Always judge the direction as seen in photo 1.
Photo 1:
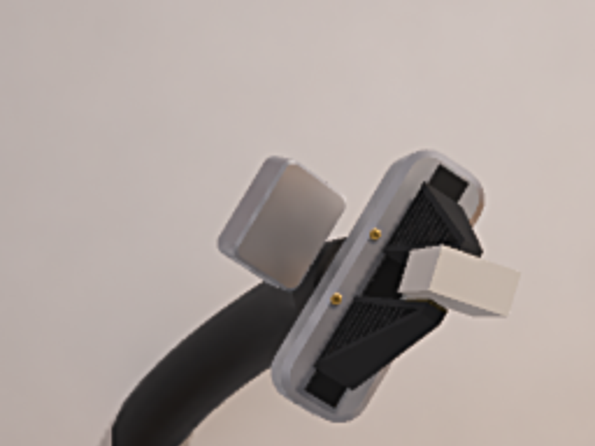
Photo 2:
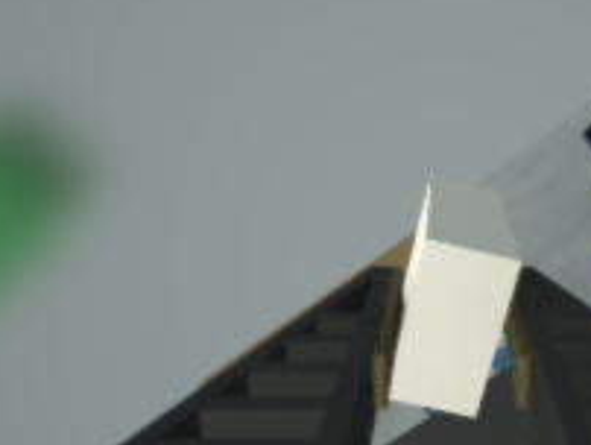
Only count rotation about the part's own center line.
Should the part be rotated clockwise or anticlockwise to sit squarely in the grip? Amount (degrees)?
14 degrees clockwise
